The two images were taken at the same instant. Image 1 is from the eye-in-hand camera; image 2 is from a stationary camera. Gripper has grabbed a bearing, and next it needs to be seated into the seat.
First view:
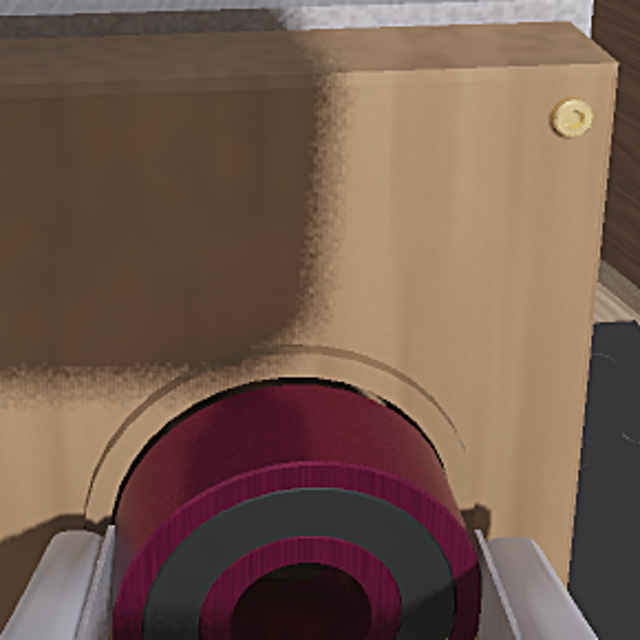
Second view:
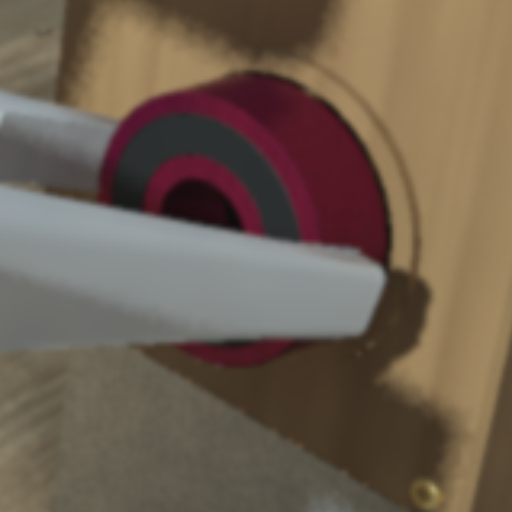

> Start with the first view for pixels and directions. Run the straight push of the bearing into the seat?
Yes. It's lined up and straight, so guide it straight in.
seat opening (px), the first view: (282, 524)
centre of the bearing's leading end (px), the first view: (284, 532)
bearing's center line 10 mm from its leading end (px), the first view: (297, 600)
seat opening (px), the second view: (270, 208)
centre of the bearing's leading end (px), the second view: (264, 210)
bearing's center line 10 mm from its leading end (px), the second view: (215, 225)
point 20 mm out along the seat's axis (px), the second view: (170, 240)
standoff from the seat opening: 0.12 cm
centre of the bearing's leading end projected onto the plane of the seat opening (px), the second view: (270, 208)
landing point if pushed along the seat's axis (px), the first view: (283, 524)
